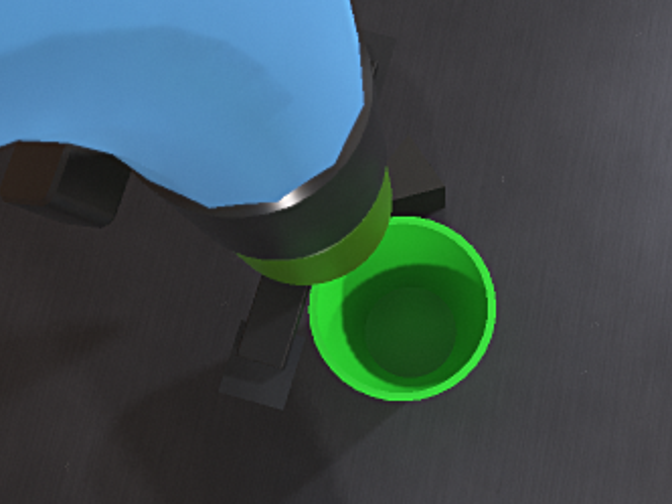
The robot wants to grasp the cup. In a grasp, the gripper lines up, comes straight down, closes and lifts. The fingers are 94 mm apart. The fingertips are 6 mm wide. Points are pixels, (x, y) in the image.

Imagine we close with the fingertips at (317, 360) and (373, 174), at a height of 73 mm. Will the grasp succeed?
No.
